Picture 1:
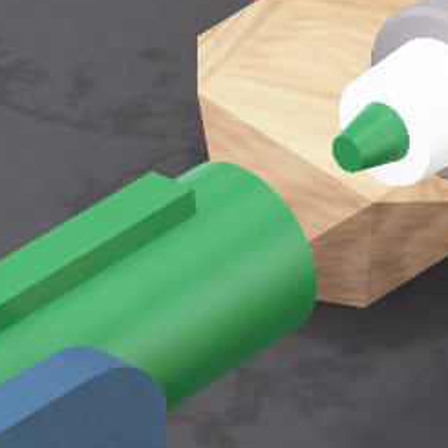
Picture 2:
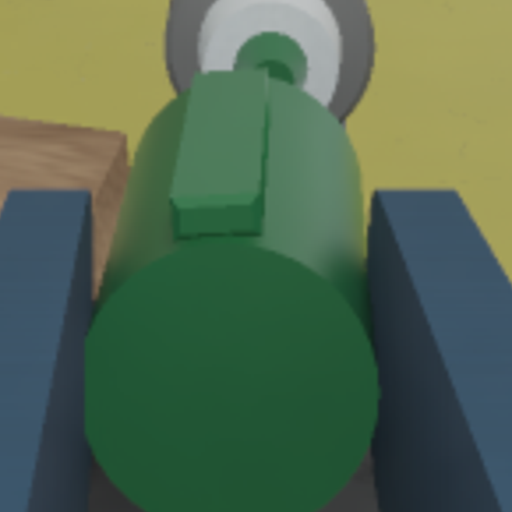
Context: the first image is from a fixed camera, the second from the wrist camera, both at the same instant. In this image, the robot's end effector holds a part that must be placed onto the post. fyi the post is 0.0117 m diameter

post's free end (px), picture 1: [346, 154]
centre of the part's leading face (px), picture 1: [249, 245]
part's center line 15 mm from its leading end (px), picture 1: [126, 321]
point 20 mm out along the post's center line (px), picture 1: [191, 247]
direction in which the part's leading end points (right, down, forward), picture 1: [0.72, -0.44, 0.54]
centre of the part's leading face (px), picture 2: [245, 187]
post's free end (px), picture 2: [271, 82]
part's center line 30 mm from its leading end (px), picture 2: [232, 342]
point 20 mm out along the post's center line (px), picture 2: [275, 147]
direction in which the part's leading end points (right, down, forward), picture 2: [0.05, -0.07, 1.00]
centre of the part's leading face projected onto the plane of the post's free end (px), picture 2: [245, 150]
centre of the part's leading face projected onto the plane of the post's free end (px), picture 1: [329, 197]

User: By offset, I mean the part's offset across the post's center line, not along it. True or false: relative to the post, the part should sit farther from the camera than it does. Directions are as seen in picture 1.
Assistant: False

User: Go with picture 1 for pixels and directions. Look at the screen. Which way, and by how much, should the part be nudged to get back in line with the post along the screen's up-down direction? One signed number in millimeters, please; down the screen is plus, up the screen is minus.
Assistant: -2.4 mm

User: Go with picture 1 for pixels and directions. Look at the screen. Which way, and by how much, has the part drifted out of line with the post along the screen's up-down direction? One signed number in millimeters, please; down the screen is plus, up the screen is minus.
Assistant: +2.4 mm

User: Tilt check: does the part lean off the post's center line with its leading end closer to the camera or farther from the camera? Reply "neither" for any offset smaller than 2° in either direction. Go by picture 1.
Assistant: closer

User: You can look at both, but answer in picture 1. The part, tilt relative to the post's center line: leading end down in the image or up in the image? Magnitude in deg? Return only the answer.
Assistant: 0°

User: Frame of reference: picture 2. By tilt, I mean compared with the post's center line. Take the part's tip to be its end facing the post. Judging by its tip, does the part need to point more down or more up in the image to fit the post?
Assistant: down

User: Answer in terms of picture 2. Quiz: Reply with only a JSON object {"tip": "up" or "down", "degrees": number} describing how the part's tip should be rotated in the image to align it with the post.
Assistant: {"tip": "down", "degrees": 2}
